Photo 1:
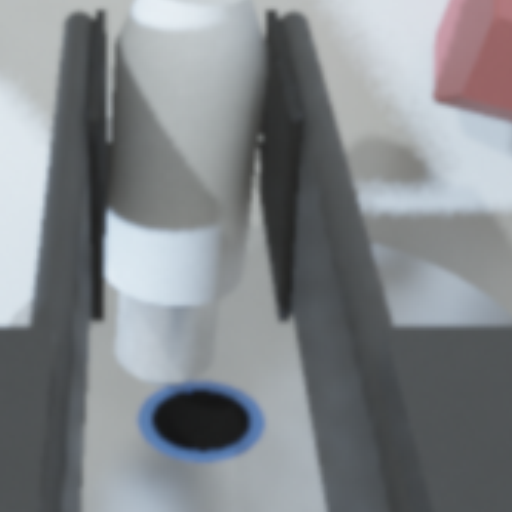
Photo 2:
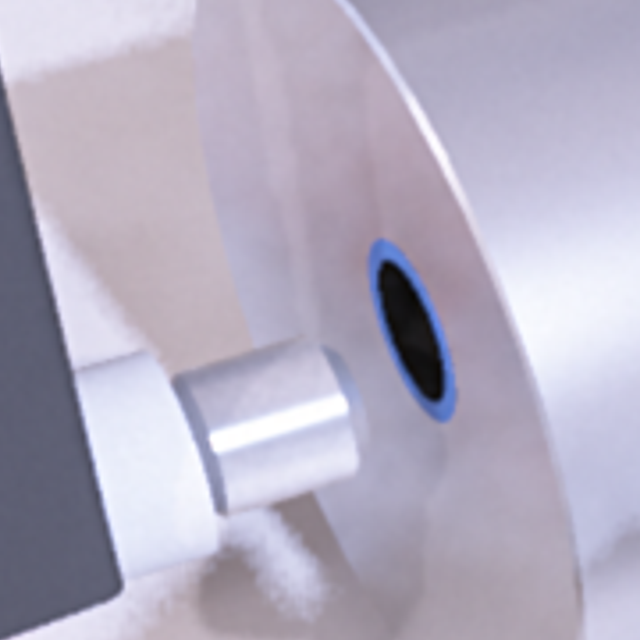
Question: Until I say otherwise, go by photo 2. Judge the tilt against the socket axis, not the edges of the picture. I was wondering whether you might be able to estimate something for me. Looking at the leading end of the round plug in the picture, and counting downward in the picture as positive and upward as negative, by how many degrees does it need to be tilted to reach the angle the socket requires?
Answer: -2°
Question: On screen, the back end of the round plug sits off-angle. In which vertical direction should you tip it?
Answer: Down
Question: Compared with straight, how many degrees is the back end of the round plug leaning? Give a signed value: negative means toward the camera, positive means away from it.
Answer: +3°
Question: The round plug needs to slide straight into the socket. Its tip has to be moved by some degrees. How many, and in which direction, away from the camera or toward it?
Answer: 3 degrees, away from the camera.
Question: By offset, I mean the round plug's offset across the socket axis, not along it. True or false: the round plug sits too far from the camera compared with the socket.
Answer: False
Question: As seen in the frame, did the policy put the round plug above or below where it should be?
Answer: Below
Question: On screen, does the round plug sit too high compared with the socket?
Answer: No
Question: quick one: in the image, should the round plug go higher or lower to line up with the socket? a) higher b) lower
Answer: a
